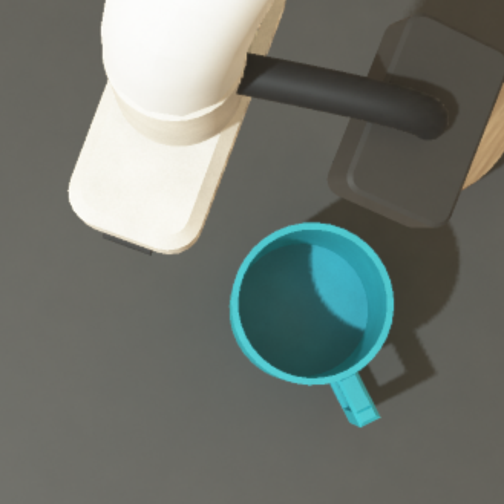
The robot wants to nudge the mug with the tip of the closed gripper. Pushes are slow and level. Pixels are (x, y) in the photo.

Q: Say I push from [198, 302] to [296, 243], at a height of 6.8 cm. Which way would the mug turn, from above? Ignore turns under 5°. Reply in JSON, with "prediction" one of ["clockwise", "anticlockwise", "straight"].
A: {"prediction": "clockwise"}
